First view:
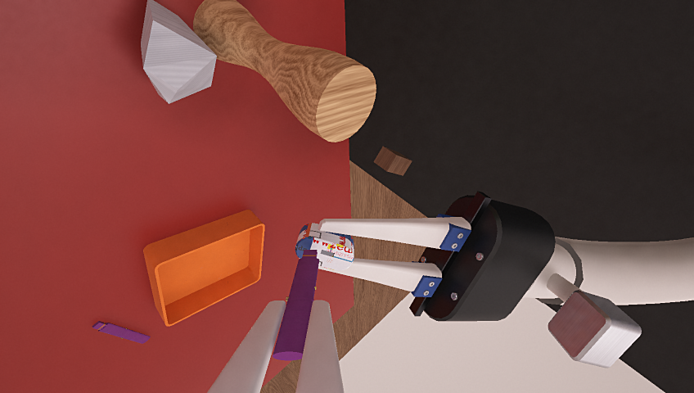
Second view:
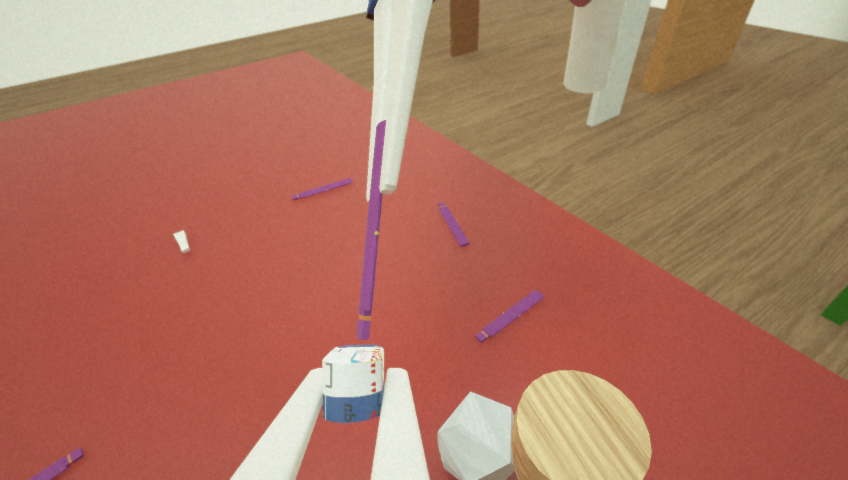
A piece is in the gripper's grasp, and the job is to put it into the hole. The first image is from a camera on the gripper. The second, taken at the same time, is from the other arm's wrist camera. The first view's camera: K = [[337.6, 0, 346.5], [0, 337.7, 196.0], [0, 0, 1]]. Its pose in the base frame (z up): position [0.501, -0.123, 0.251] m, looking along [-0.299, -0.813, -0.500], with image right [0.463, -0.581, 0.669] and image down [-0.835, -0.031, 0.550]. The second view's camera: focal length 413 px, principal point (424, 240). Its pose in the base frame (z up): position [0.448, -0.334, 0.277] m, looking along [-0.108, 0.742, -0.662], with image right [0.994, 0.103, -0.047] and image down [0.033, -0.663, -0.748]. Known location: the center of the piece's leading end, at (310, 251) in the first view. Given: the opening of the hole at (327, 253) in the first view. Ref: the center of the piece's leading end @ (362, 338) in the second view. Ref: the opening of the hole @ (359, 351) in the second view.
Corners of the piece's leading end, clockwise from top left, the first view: (304, 249), (317, 249), (317, 253), (304, 253)
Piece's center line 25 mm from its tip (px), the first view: (305, 276)
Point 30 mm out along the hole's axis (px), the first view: (322, 290)
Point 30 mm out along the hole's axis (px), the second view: (359, 252)
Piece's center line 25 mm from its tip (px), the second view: (369, 261)
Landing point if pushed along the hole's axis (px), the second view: (362, 347)
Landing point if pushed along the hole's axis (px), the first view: (311, 248)

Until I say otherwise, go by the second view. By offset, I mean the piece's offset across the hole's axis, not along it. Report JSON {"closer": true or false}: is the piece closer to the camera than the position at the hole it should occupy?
{"closer": false}

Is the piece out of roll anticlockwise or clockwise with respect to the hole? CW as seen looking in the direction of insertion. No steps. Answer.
Anticlockwise

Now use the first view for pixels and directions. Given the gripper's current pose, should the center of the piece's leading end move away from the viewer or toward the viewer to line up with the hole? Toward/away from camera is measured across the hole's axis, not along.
Away
